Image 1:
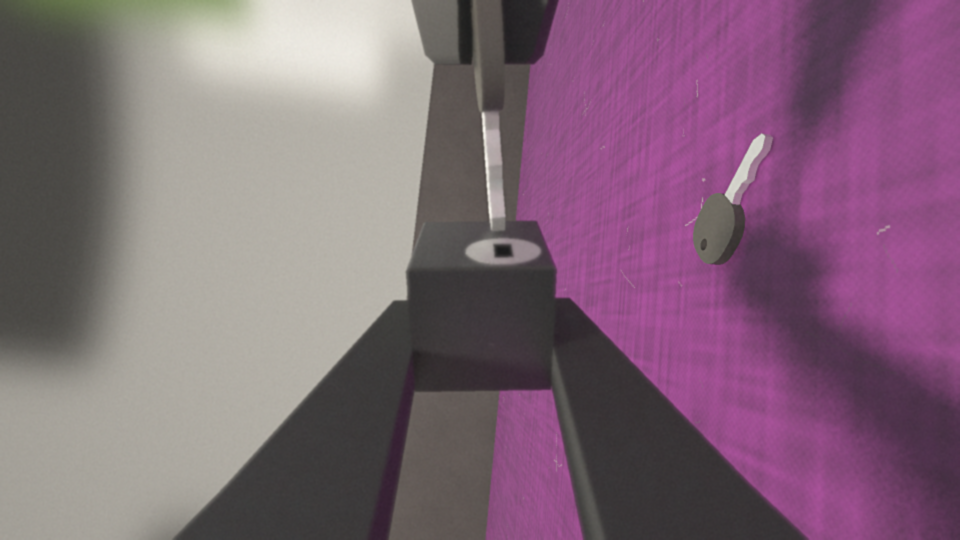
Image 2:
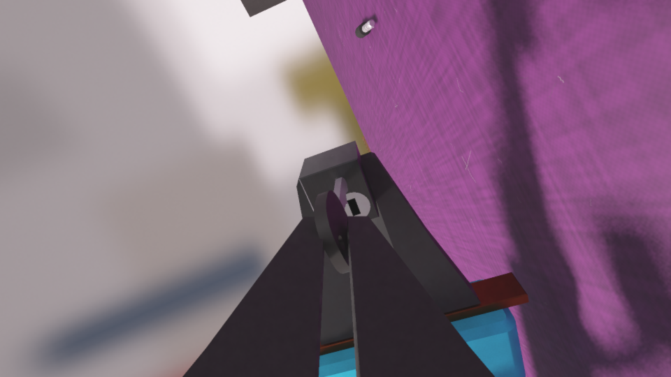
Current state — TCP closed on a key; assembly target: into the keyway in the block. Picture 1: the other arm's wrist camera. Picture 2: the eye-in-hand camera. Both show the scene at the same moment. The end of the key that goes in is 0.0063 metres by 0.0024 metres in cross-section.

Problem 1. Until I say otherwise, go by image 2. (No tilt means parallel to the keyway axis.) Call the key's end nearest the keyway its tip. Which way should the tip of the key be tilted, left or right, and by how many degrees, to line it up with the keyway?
Left, 3.1 degrees
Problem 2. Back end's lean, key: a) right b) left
b
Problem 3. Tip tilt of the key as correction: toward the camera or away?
As correction, the tip should be tilted 2.0° away from the camera.
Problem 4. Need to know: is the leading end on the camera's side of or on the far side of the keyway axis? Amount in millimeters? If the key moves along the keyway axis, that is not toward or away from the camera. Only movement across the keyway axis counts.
Camera's side, 10.6 mm
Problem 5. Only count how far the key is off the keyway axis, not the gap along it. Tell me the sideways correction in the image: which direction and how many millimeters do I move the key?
Right, 3.7 mm
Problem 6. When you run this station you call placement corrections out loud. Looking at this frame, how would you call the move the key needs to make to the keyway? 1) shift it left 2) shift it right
2
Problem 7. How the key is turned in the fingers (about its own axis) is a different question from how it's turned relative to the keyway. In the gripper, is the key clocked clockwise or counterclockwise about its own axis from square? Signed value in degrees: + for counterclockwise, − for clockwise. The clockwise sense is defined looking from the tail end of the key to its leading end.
23.3
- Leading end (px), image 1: x=498, y=229
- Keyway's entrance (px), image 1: x=503, y=250
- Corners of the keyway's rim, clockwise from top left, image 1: x=493, y=243, x=511, y=243, x=514, y=257, x=494, y=258
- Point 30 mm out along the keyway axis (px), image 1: x=503, y=50
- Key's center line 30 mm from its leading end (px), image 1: x=486, y=53
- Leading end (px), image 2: x=342, y=182
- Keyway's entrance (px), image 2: x=353, y=207
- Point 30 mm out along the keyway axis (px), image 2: x=357, y=254
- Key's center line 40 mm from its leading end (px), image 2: x=335, y=248
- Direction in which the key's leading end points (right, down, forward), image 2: [0.07, -0.44, 0.89]
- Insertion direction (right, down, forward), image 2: [0.01, -0.41, 0.91]
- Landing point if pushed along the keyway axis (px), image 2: x=342, y=181
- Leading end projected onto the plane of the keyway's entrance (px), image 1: x=498, y=230
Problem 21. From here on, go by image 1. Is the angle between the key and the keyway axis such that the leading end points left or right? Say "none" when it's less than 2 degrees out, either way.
Right
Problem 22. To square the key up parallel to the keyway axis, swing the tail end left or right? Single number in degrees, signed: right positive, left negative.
3.5
